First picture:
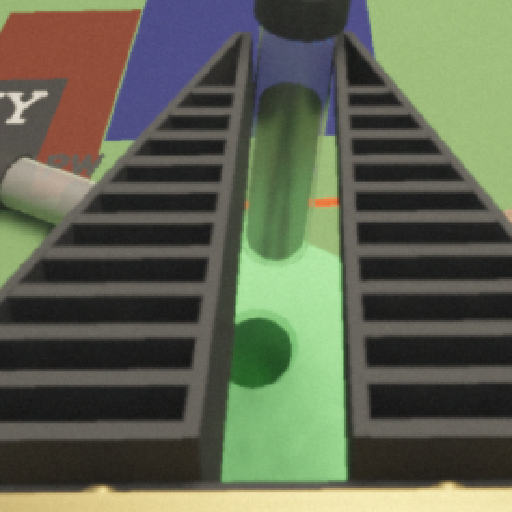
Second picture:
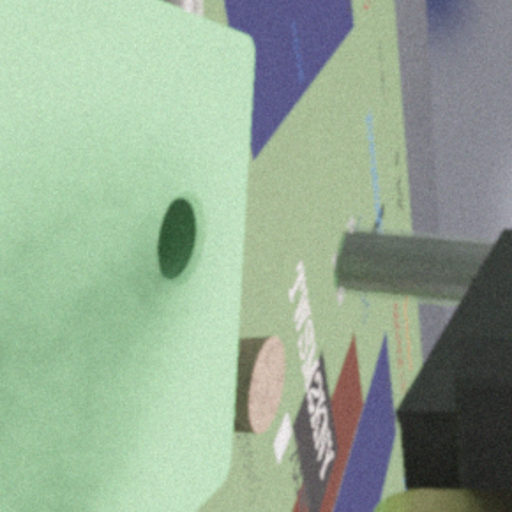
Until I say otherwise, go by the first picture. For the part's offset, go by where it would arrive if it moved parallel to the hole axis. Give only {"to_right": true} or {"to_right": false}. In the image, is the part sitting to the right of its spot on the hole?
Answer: {"to_right": true}
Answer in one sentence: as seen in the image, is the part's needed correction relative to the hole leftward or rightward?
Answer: Its needed correction is leftward.
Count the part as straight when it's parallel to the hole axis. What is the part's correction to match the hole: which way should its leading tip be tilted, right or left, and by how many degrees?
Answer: Right, 6 degrees
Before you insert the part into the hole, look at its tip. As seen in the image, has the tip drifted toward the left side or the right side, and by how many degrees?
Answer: The left side, 6 degrees
